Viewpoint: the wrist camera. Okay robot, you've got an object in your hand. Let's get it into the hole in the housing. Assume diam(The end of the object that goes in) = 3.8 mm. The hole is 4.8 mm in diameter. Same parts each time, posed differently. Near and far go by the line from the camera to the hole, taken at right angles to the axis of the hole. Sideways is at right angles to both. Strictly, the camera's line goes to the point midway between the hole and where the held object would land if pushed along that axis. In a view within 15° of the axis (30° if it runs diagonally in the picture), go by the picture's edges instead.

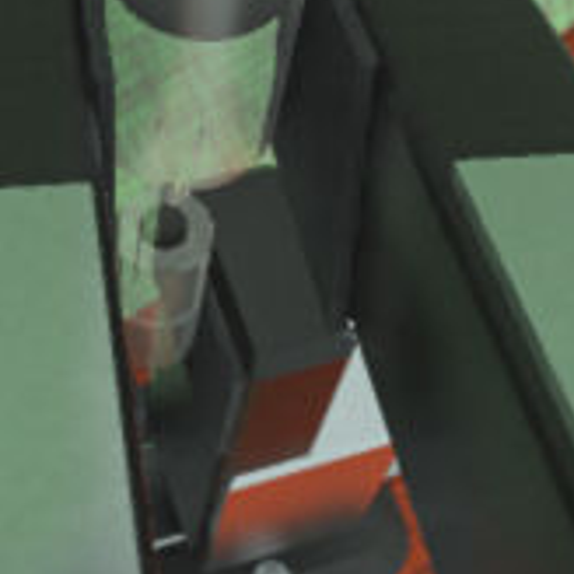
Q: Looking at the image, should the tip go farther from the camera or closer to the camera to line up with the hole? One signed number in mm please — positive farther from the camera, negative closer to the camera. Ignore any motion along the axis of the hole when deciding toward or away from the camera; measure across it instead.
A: 2
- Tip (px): [172, 189]

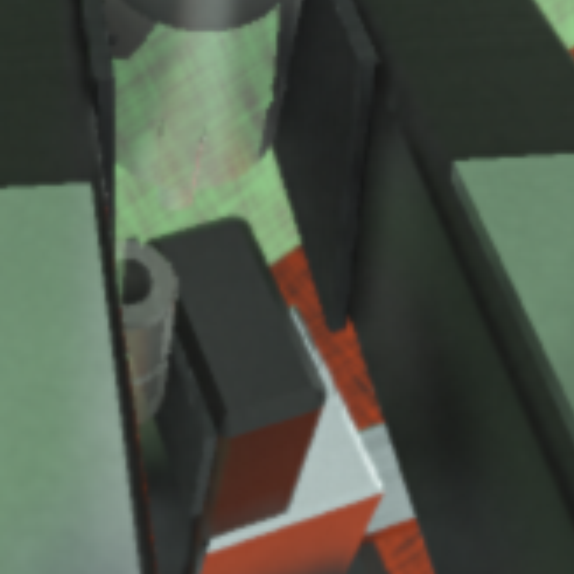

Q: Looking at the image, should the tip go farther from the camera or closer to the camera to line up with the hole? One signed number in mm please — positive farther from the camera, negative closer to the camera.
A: -2
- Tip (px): [175, 195]

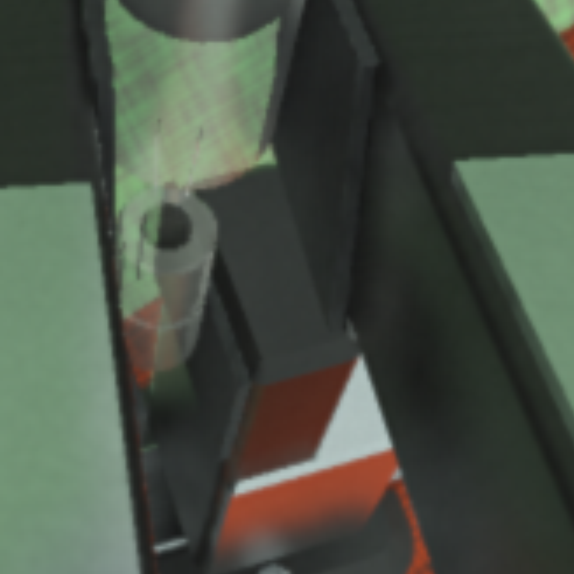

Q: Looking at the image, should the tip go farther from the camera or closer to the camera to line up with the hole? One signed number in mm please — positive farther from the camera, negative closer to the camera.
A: 0
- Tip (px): [172, 188]

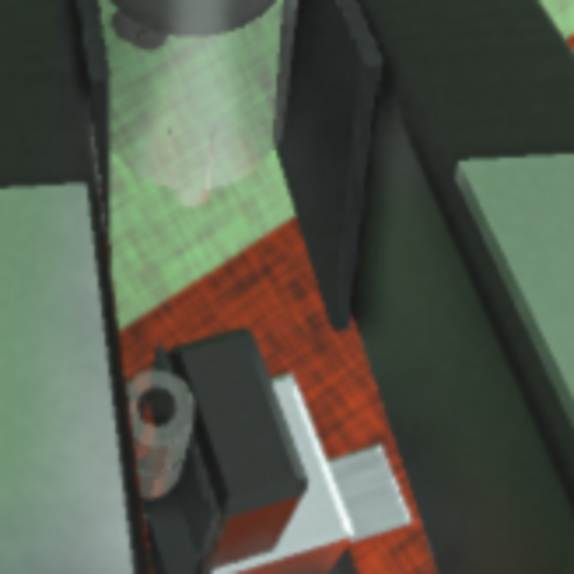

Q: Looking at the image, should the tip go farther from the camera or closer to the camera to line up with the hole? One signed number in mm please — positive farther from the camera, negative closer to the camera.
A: 0
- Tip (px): [191, 191]

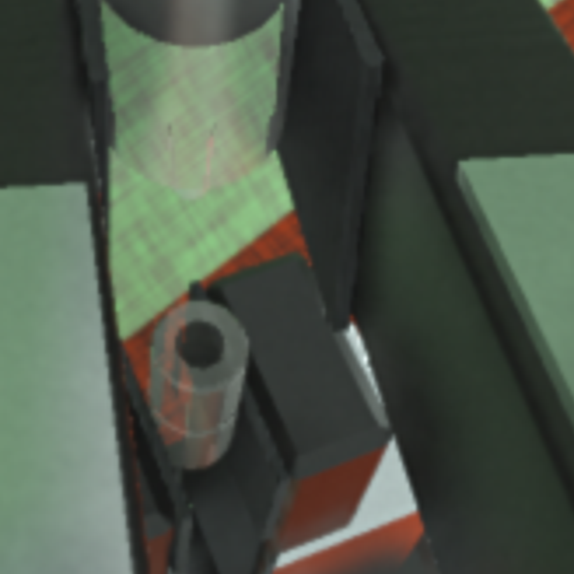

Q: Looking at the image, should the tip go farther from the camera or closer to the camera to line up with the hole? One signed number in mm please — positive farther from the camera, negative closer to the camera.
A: -7
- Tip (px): [190, 184]

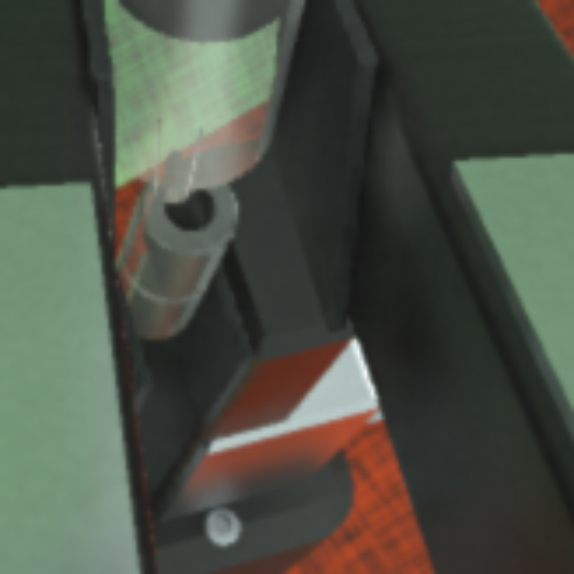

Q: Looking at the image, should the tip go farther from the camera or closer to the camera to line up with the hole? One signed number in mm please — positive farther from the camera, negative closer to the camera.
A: 2
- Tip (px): [172, 188]

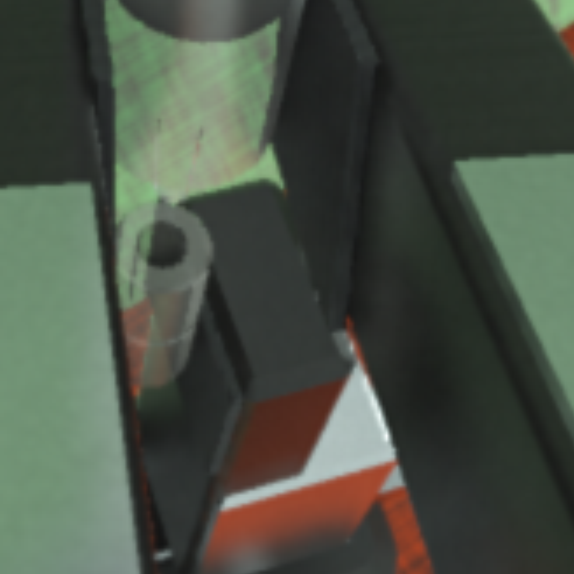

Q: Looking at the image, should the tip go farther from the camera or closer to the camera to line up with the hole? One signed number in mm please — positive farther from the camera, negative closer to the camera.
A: -1
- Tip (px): [172, 188]

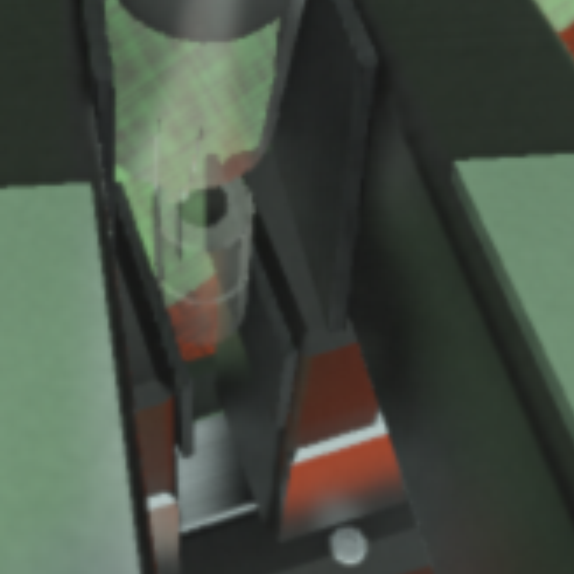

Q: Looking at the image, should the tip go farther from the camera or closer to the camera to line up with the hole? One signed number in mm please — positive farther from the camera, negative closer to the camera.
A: 1
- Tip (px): [172, 188]
